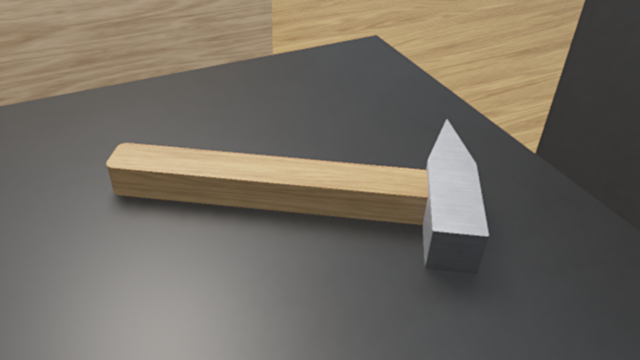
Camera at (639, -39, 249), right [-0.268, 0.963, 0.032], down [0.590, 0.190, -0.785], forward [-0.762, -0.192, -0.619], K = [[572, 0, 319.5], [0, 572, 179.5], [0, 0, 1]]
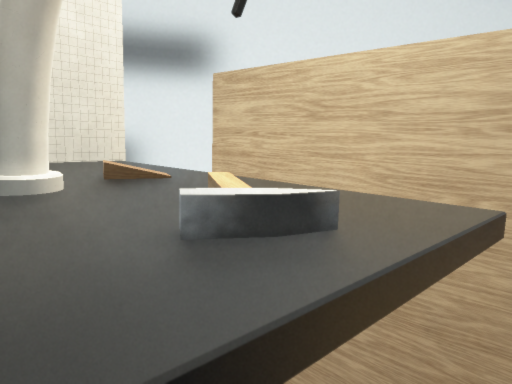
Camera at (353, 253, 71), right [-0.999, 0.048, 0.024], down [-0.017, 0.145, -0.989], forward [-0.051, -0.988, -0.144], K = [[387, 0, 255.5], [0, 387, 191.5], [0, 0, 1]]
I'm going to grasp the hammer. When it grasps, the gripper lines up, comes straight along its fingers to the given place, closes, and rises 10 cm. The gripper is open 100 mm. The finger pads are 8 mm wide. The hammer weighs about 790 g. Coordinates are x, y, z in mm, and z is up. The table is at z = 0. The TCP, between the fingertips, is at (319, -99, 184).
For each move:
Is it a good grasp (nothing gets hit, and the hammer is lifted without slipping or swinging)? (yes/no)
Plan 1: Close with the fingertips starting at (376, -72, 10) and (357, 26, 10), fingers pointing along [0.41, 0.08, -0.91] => yes
